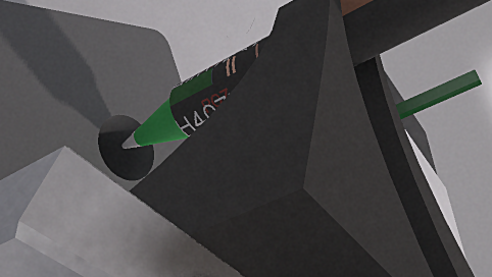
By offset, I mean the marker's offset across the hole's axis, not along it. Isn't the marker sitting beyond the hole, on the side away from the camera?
No

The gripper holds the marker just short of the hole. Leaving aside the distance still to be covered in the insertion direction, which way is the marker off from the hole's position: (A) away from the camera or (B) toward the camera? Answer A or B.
B

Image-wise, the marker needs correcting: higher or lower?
Lower

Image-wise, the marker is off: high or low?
High

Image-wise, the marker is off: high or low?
High
